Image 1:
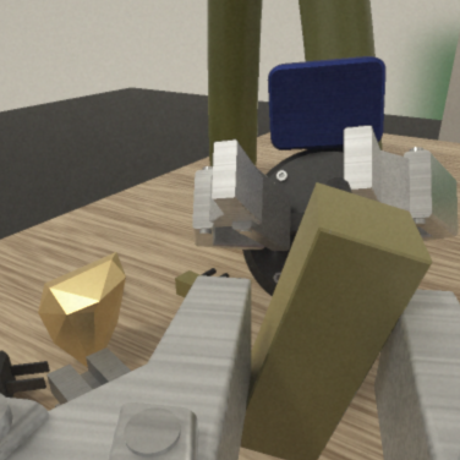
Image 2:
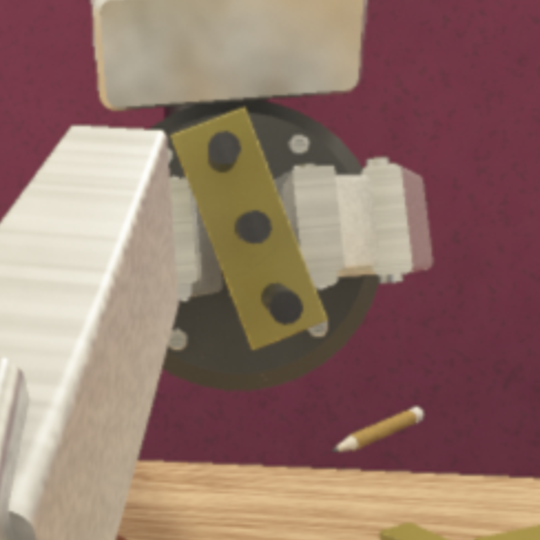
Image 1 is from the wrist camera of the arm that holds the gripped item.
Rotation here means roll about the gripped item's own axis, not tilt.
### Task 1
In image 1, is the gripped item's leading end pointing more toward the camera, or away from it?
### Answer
away

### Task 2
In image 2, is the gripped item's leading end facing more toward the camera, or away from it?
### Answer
toward

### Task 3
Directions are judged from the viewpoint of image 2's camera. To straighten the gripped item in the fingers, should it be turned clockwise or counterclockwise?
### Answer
clockwise

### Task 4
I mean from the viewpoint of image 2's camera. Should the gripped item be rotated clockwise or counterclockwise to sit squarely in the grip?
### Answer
clockwise
